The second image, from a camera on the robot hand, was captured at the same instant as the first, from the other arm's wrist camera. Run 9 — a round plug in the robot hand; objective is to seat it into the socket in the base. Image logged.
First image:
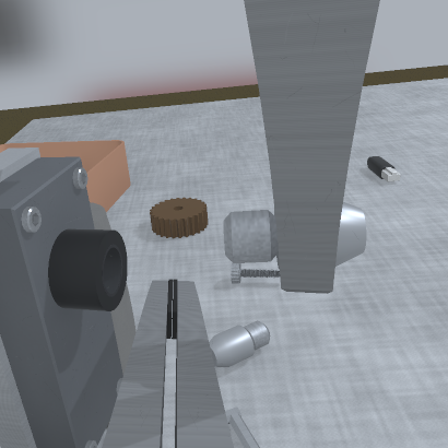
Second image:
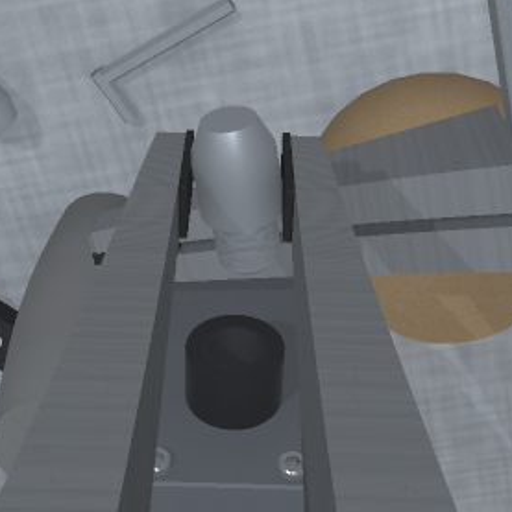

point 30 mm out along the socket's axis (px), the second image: (238, 247)
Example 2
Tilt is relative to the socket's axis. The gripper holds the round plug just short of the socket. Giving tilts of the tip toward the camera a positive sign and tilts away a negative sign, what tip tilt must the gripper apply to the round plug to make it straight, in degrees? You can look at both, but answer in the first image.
-7.9°
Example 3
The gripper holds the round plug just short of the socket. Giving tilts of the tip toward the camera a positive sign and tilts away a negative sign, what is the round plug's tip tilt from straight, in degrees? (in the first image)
+7.9°
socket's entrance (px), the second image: (235, 347)
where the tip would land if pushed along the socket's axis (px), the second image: (246, 386)
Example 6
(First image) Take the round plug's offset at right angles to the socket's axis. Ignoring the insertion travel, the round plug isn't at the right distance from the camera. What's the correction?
Move it farther from the camera.
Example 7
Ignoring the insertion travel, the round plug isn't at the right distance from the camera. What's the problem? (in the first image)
It's too close to the camera.
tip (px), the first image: (224, 238)
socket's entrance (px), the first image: (112, 270)
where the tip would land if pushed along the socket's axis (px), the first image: (101, 235)
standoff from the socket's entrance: 36.2 mm
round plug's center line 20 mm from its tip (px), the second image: (238, 183)
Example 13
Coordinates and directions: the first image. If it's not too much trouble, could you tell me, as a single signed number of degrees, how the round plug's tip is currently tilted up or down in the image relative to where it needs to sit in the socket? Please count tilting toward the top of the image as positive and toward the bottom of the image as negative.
-4.8°
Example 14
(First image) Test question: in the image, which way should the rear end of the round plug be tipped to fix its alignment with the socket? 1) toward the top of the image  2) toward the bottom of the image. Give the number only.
2
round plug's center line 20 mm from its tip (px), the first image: (299, 234)
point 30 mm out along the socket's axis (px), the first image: (208, 274)
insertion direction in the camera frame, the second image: [-0.03, 0.91, 0.41]
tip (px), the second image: (250, 260)
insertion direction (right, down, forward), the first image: [-0.96, -0.03, 0.27]
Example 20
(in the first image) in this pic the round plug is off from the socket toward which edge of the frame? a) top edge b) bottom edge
a
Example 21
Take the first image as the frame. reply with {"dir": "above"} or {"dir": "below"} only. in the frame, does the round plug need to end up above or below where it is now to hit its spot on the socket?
{"dir": "below"}
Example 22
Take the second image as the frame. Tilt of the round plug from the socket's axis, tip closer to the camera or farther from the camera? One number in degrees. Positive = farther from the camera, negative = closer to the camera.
0.5
